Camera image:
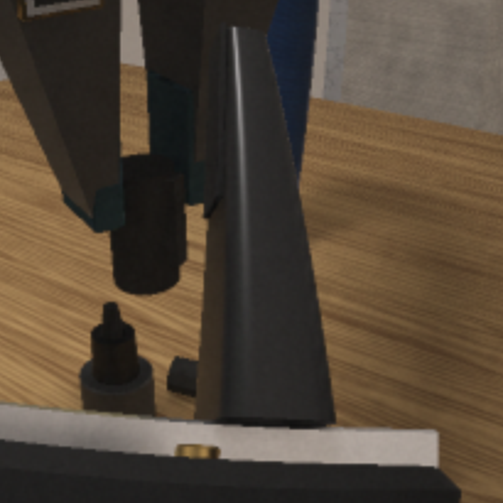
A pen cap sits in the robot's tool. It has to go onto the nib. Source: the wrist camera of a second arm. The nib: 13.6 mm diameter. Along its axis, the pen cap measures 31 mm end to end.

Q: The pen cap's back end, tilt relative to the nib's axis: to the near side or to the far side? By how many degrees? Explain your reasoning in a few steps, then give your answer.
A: If it were straight, the pen cap would be seen about 60° from end-on
It's seen about 60° from end-on
Its back end leans 60 - 60 = 0°
Answer: 0°
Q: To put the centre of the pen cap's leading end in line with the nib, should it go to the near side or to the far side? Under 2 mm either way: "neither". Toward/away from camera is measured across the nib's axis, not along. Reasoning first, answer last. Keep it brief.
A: Leading end at [146, 279], nib at [110, 305]
Gap along the axis ≈ 9.9 mm
Pushed straight on, it lands at [148, 311]
Its miss has a component of 8.6 px to the near side
Scale that way ≈ 1.96 px/mm
Offset = 8.6 / 1.96 = 4.4 mm
Answer: Far side
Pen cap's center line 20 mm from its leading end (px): [141, 208]
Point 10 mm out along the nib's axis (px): [107, 273]
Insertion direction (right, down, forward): [0.08, 0.93, 0.36]
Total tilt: 1°
